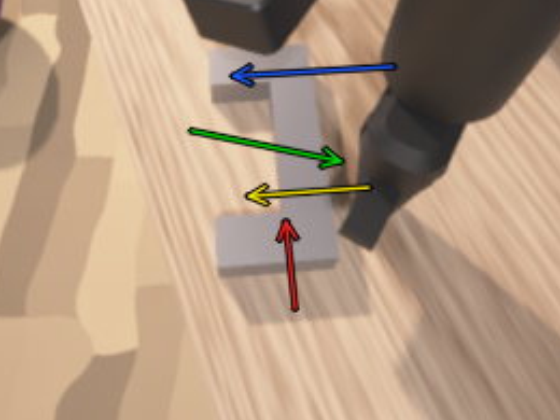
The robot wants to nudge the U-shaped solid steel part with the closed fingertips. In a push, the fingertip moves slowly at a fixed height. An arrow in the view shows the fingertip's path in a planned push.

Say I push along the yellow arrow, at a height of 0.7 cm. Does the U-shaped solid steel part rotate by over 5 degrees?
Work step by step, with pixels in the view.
The push goes from (369, 187) to (249, 196).
In the view, it goes mostly left.
The center of mass is at (278, 150).
The push's line passes below the center of mass.
Pushing left, below the center of mass, turns it clockwise.
Answer: Yes
